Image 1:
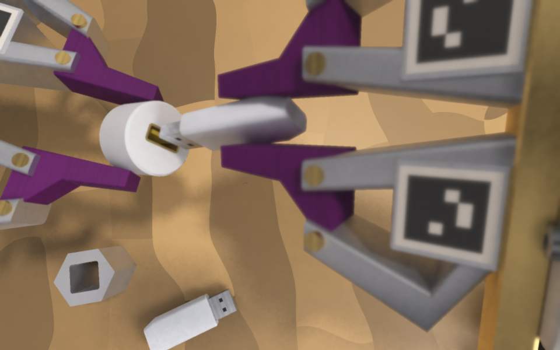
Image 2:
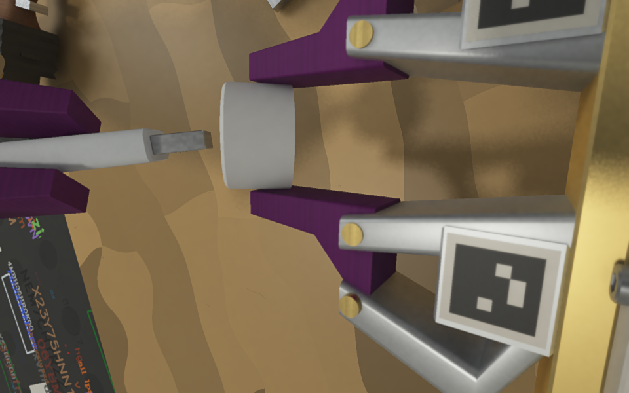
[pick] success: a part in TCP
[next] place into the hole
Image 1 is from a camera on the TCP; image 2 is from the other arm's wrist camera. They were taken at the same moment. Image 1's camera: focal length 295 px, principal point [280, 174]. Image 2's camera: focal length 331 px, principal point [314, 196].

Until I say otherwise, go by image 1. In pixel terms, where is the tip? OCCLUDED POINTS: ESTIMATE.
[174, 137]
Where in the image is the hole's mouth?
[164, 138]
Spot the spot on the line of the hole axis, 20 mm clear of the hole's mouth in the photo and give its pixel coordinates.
[205, 138]
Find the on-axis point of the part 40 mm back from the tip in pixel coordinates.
[273, 119]
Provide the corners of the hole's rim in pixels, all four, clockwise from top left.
[151, 124], [179, 139], [176, 151], [147, 138]
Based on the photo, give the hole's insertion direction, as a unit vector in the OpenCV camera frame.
[-0.85, -0.06, 0.53]
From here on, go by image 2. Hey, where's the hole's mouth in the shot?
[226, 137]
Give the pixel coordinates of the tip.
[208, 139]
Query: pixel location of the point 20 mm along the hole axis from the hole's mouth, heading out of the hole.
[140, 135]
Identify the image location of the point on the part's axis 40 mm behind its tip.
[33, 158]
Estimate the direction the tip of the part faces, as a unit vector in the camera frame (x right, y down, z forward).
[0.98, -0.13, 0.14]
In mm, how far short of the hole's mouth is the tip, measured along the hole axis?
4.3 mm
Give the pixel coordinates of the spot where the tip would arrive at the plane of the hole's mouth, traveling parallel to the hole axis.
[226, 140]
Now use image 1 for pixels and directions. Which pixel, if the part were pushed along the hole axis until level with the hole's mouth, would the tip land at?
[166, 138]
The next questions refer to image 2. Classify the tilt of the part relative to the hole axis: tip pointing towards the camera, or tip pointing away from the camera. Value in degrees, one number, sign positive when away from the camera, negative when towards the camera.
0.0
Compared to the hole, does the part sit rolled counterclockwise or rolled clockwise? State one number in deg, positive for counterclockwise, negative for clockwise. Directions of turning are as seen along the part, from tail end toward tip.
1.1
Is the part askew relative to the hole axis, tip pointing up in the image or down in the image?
Up
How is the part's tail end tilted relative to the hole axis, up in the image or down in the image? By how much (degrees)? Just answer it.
Down, 7.5°
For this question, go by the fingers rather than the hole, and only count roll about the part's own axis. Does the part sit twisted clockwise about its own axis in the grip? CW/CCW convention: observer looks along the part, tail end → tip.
Yes
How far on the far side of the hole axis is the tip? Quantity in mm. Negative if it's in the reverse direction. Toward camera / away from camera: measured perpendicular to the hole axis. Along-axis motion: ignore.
0.6
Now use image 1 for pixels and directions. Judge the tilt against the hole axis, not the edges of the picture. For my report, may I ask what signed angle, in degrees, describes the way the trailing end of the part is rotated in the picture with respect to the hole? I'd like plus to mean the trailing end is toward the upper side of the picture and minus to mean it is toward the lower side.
+6.9°
